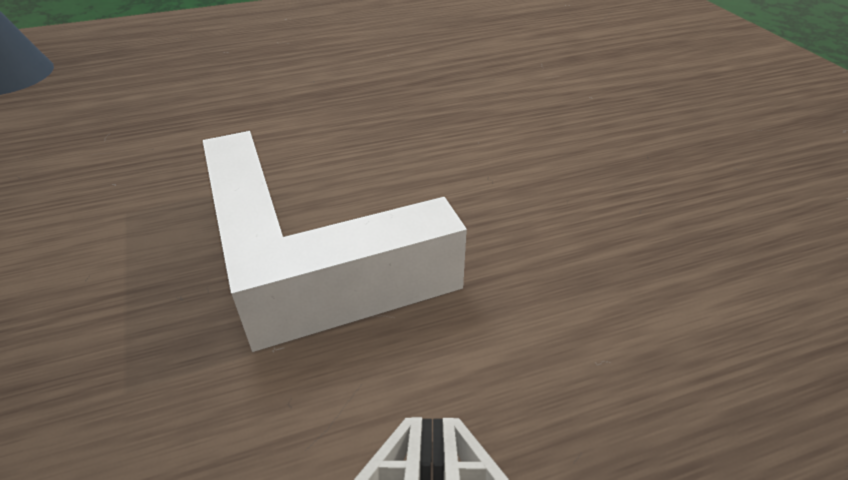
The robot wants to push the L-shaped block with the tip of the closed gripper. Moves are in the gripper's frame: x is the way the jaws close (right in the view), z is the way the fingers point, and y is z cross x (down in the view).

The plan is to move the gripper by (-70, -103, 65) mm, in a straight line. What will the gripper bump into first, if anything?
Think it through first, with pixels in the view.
Path of the gripper's tip: (432, 426) to (230, 55)
Height above the table: 15 mm to 58 mm
Nothing is in the way.
Answer: Nothing
